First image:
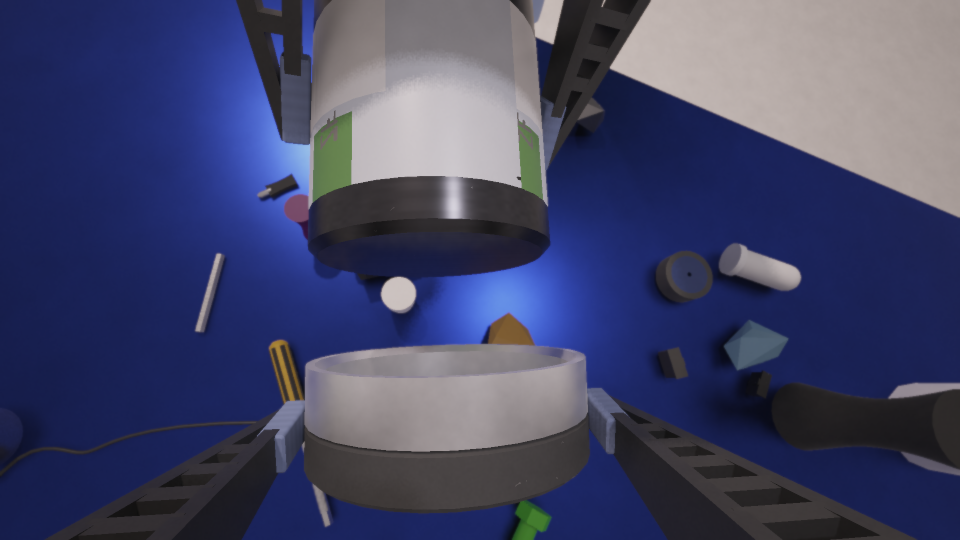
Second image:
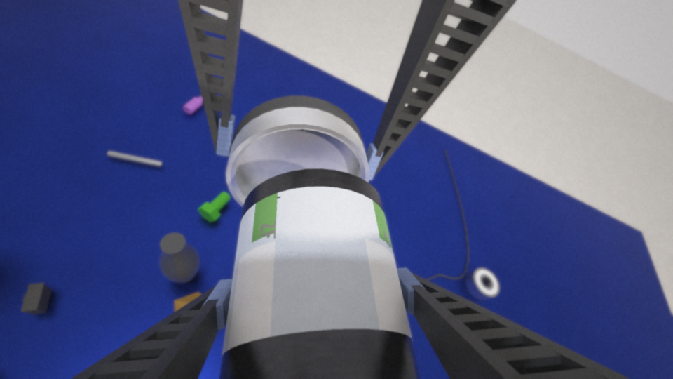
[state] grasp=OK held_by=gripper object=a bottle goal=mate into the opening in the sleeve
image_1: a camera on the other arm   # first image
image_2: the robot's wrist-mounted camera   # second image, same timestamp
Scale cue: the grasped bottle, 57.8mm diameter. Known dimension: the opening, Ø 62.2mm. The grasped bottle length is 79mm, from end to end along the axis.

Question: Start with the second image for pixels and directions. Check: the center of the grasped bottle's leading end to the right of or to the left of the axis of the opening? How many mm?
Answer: right, 5.8 mm

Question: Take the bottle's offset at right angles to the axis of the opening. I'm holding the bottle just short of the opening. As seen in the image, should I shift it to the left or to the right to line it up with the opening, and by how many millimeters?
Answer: To the left, 5.8 mm

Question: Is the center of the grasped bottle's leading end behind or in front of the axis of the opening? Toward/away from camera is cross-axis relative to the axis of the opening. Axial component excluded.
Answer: in front

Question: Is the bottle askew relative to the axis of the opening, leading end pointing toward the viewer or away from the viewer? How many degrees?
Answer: toward, 5°

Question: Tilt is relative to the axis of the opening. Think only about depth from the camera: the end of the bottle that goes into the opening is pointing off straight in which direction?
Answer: Toward the camera
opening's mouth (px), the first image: [448, 355]
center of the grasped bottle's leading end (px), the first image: [433, 260]
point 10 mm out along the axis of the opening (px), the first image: [448, 317]
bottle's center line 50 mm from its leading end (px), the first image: [428, 76]
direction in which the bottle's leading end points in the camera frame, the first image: [0.04, 0.98, -0.17]
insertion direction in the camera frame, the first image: [0.02, 1.00, -0.09]
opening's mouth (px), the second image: [300, 183]
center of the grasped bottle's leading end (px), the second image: [313, 211]
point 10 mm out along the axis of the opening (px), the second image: [300, 198]
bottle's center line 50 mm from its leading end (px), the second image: [319, 340]
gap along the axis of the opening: 24.4 mm
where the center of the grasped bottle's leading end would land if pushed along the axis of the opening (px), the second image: [311, 171]
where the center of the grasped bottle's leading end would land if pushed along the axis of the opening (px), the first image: [434, 360]
